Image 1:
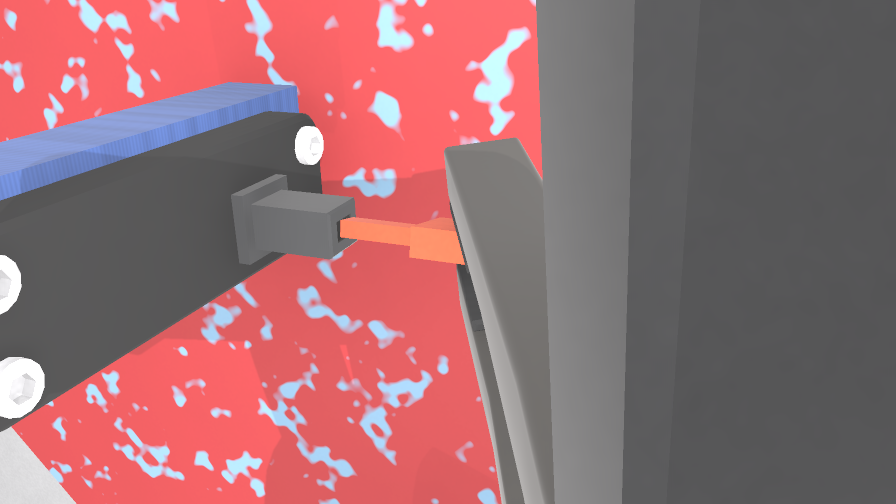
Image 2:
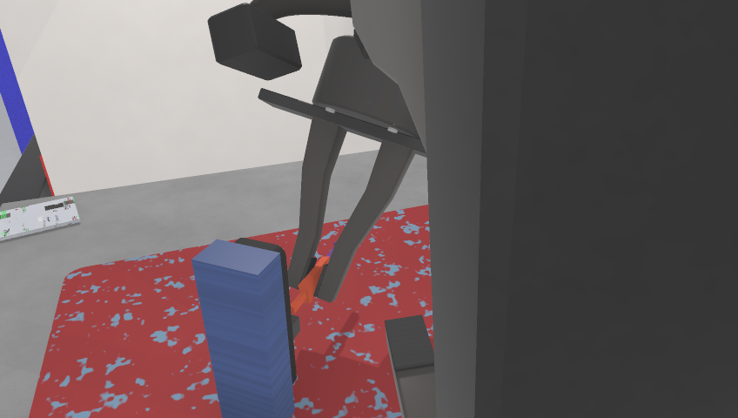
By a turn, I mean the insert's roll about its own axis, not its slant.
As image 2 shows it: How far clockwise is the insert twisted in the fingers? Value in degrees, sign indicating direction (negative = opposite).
-22
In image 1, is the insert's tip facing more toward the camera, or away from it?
away
